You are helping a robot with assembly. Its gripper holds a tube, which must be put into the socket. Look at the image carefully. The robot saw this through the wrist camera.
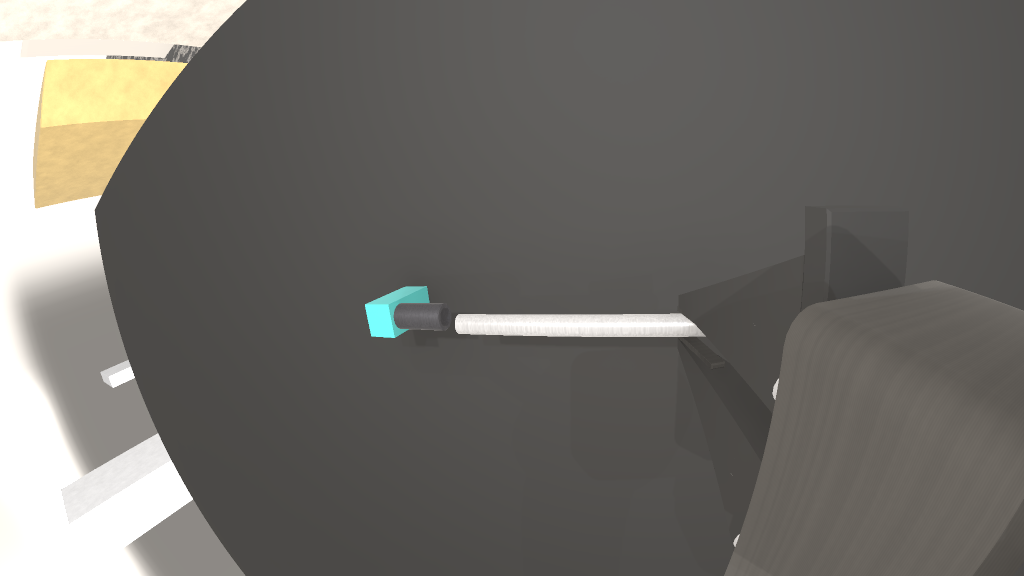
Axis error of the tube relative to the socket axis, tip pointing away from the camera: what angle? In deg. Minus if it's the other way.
0
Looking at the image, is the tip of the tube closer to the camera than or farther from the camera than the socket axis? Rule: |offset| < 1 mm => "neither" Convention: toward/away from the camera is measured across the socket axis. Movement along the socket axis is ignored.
Closer
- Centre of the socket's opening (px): x=445, y=316
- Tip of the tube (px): x=459, y=323
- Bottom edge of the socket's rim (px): x=445, y=326
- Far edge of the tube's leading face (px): x=464, y=323
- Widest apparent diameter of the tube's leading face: 20 px
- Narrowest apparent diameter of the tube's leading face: 9 px
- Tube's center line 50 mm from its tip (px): x=586, y=325
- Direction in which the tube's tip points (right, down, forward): [-0.93, 0.02, 0.36]
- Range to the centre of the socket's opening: 16.6 cm
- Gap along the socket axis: 10.5 mm
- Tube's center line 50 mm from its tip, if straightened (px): x=586, y=325
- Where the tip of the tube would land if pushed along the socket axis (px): x=437, y=323
